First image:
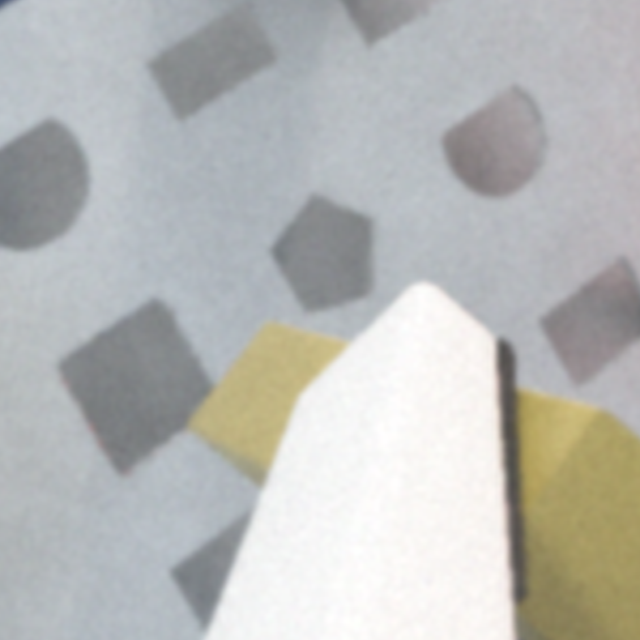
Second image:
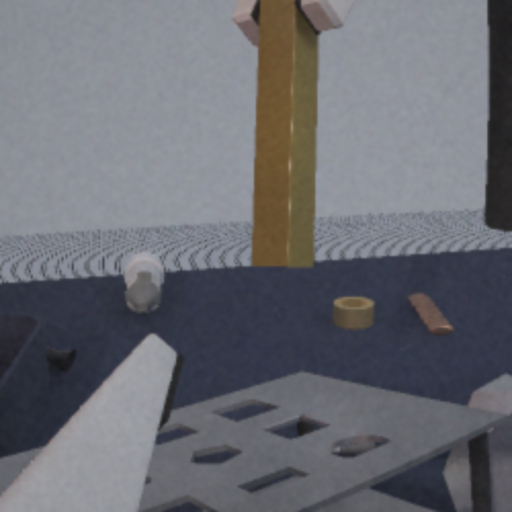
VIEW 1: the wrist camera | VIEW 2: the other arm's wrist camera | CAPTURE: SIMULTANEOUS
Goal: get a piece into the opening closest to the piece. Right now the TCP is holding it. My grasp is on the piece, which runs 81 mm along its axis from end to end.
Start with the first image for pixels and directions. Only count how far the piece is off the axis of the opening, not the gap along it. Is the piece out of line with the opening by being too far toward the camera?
Yes
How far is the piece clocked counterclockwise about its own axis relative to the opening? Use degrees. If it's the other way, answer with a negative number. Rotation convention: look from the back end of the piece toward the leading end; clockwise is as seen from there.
20
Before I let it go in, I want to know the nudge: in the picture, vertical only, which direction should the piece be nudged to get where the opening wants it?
Up
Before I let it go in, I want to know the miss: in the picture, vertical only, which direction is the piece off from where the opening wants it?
Down
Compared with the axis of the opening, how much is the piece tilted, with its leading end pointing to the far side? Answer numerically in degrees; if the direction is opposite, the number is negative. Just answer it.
9
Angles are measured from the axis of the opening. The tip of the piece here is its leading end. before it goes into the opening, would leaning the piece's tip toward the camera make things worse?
no
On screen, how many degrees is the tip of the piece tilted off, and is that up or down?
6°, up
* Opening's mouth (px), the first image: [143, 384]
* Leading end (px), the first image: [276, 412]
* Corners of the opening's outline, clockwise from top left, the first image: [57, 366], [163, 294], [226, 402], [122, 477]
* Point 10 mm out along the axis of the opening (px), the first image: [176, 381]
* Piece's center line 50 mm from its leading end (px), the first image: [447, 483]
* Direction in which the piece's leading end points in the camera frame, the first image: [-0.36, 0.15, 0.92]
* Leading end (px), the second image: [282, 266]
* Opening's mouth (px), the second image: [296, 426]
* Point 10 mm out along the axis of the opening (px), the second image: [291, 389]
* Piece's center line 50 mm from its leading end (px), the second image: [288, 70]
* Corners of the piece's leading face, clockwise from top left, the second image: [250, 265], [288, 266], [314, 267], [277, 266]
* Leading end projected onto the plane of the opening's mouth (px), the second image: [302, 421]
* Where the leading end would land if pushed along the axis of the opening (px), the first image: [126, 420]
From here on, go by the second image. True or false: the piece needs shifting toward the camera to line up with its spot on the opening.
True
